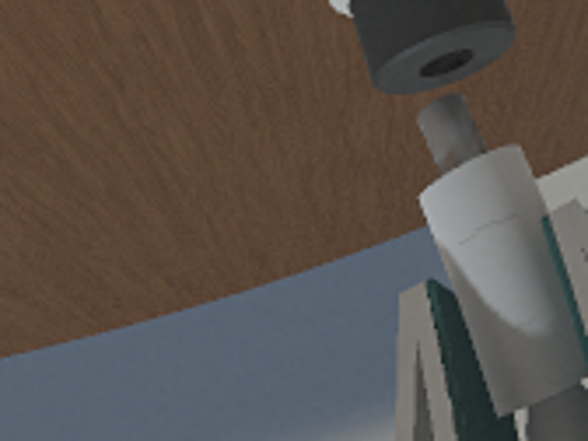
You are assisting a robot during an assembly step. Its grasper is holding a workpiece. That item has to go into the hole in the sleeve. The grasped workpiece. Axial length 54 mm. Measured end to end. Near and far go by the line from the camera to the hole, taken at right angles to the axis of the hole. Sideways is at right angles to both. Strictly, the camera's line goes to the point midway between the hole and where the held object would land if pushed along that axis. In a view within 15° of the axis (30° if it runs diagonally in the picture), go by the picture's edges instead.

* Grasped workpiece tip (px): (439, 106)
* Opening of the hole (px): (446, 63)
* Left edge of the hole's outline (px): (418, 74)
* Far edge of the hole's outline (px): (449, 72)
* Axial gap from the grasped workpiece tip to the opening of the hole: 2.6 mm
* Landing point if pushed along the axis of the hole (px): (431, 79)
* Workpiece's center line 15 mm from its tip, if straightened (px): (483, 275)
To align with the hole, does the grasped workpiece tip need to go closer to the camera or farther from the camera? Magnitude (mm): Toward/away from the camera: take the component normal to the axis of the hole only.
2.7 mm closer
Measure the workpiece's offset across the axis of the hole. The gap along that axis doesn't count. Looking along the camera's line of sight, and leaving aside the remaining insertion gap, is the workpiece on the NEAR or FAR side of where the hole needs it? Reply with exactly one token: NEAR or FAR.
FAR
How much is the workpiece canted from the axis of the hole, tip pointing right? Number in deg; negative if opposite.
-8
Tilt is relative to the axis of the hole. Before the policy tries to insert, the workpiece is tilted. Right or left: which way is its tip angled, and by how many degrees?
Left, 8 degrees
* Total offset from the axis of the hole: 3.2 mm
